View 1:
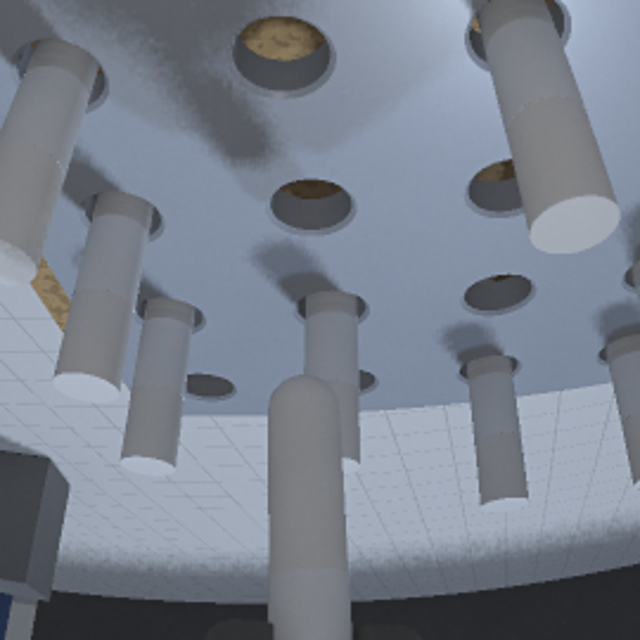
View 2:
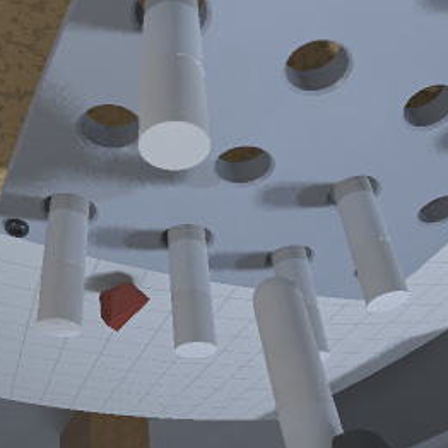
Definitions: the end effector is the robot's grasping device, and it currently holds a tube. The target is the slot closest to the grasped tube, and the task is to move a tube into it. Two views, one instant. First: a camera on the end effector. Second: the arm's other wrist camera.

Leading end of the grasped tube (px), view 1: (302, 378)
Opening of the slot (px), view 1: (311, 209)
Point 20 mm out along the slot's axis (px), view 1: (309, 332)
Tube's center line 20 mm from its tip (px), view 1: (307, 532)
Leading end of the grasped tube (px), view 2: (272, 280)
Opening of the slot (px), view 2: (243, 167)
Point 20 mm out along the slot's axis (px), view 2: (257, 251)
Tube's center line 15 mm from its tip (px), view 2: (291, 355)
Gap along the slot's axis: 25.0 mm
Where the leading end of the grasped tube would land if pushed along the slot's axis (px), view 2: (253, 174)
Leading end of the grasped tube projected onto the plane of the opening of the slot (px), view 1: (306, 222)

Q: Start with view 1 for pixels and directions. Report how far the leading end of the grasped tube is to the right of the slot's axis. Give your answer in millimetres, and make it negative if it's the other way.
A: -0.7

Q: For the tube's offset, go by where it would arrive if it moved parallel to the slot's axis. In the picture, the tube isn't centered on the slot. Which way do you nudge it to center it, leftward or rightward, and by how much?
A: Rightward, 0.7 mm

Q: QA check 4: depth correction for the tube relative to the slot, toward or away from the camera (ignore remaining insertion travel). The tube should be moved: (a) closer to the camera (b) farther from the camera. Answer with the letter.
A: a

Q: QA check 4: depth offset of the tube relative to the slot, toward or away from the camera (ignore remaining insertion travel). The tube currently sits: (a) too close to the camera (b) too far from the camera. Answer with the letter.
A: b

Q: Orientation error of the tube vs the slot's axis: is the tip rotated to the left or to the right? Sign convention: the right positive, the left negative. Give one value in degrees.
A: -3

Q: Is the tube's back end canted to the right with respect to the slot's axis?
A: Yes
